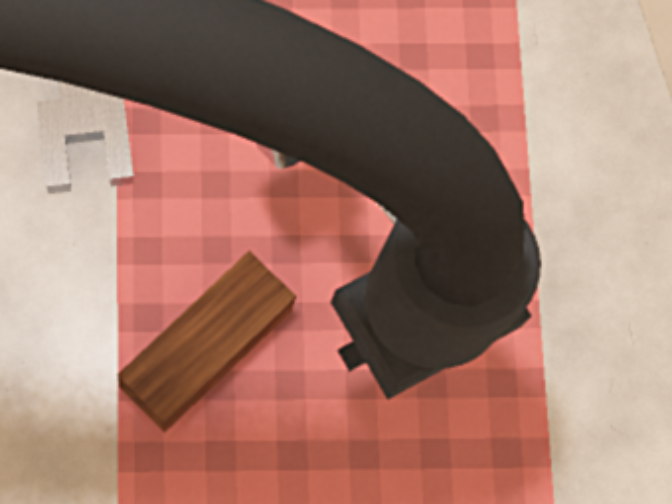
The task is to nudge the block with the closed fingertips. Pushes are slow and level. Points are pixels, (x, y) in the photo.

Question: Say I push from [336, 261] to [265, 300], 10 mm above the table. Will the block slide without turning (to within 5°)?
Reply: Yes.
